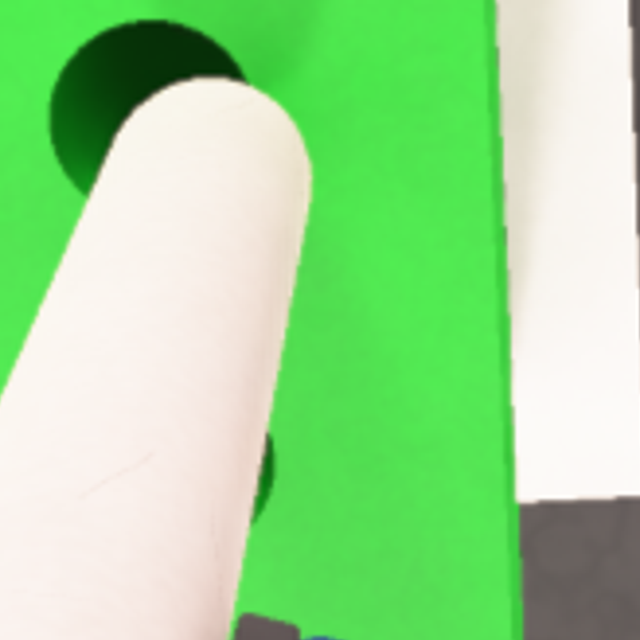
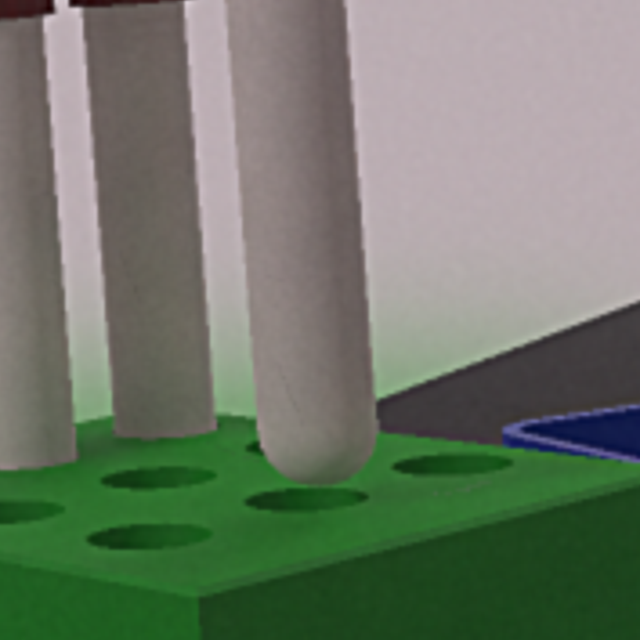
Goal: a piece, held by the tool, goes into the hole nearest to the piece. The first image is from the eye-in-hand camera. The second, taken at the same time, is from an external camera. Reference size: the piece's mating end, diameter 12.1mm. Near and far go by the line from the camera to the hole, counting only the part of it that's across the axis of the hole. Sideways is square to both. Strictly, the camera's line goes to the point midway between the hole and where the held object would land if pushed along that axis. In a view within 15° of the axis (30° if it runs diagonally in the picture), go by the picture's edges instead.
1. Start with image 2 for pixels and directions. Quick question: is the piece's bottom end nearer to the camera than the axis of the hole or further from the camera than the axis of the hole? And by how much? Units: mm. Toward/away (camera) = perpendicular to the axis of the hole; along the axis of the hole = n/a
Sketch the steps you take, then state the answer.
Image 2: tip at (321, 484), hole at (305, 499)
Image 1: tip at (217, 154), hole at (152, 120)
Let g be the gap along the axis, d the offset away from image 2's camera, and s the offset to the right in image 2
s ≈ 1.7 mm
In image 2 it looks 1.4 mm out along the axis: 0.98 g + 0.19 d = 1.4
In image 1 it looks 4.5 mm across the axis (right is positive): -0.94 d + 0.35 s = 4.5
Solving: g = 2.2 mm, d = -4.2 mm
Final answer: 4.2 mm nearer
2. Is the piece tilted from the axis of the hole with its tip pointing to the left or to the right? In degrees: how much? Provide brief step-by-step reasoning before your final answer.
Tip at (321, 484)
30 mm back along its center line: (299, 195)
If it were straight, that would be at (299, 195)
The difference has a component of 0.0 px to the left
At about 9.98 px/mm, that's 0.0 / 9.98 = 0.0 mm
Its back end leans asin(0.0 / 30) = 0° that way
Final answer: 0°
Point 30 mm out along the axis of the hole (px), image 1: (90, 272)
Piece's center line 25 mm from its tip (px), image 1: (177, 284)
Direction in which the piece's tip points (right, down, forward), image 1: [-0.03, -0.14, 0.99]
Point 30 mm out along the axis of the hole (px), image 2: (284, 213)
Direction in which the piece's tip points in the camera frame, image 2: [0.08, 1.00, 0.04]
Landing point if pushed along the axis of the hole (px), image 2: (323, 506)
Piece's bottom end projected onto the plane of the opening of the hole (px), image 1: (220, 144)
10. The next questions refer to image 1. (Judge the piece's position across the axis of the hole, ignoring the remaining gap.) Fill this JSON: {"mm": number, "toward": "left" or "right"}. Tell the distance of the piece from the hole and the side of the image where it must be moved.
{"mm": 4.5, "toward": "left"}
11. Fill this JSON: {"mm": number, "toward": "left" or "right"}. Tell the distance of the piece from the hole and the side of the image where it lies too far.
{"mm": 4.5, "toward": "right"}
